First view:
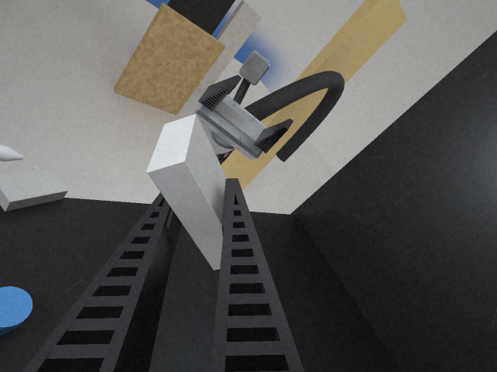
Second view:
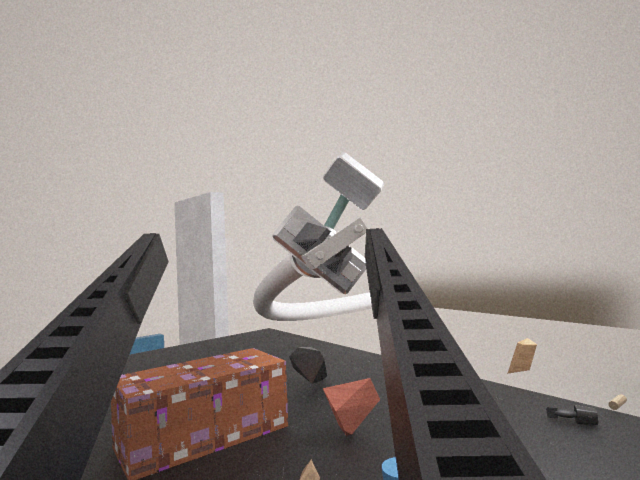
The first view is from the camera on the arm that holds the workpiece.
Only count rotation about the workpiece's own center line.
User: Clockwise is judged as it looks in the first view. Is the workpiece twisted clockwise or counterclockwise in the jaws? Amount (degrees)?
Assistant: Counterclockwise, 17°

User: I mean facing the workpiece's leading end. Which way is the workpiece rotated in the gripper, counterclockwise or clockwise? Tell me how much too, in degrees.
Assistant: Clockwise, 17°
